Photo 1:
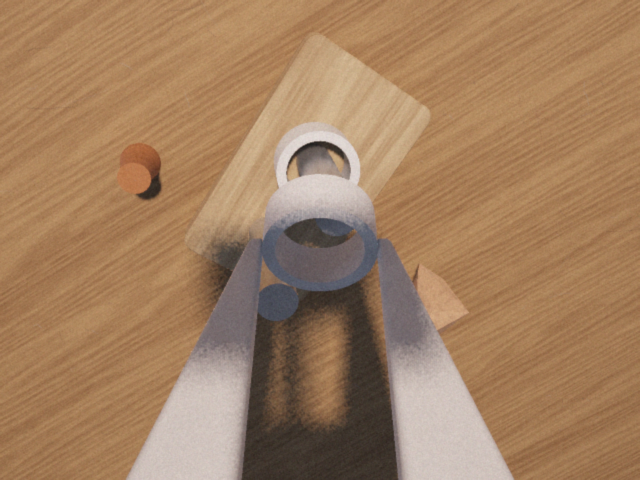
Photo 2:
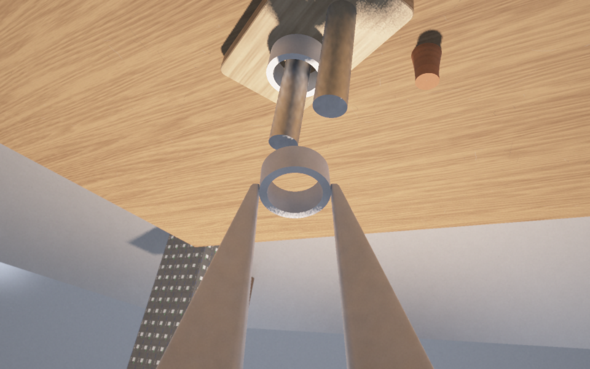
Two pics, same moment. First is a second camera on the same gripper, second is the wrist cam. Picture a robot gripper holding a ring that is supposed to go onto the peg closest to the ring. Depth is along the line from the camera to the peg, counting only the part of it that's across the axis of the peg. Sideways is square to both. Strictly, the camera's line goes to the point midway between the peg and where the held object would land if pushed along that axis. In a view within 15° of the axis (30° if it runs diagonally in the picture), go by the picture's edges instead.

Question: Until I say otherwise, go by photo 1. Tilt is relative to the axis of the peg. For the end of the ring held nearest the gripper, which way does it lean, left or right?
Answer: left

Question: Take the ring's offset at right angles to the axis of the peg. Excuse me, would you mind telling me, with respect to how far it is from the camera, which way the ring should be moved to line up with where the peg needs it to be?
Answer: Farther from the camera

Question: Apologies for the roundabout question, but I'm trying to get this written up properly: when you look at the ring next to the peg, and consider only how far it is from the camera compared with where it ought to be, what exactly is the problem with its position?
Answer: It's too close to the camera

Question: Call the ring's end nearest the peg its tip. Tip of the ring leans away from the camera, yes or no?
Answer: No

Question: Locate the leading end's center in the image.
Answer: [319, 217]

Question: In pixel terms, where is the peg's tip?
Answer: [337, 215]

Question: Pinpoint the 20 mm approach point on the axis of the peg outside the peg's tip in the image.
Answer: [350, 243]

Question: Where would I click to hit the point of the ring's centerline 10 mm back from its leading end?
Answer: [319, 242]

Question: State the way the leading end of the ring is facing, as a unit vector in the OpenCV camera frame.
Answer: [0.00, -0.68, 0.73]

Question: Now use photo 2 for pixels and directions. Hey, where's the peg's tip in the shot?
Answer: [283, 143]

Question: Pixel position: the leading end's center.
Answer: [295, 172]

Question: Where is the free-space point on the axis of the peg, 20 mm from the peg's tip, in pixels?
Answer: [275, 181]

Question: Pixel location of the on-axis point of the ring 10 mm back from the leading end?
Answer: [295, 187]

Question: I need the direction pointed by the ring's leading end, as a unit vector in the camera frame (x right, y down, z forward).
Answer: [0.00, -0.68, 0.73]

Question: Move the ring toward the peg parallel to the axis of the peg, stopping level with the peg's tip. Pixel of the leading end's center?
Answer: [298, 151]

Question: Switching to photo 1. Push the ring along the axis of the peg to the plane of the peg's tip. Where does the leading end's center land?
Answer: [314, 202]

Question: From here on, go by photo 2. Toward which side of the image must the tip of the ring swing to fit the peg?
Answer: Right

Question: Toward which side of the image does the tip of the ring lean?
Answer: Left
